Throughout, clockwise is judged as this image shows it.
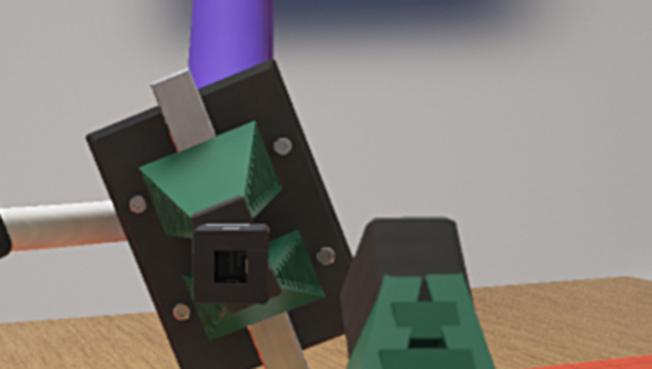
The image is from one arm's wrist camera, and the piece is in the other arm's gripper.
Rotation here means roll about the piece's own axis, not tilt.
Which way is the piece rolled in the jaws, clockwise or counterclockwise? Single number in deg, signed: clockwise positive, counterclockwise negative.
21

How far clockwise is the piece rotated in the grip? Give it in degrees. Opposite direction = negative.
21
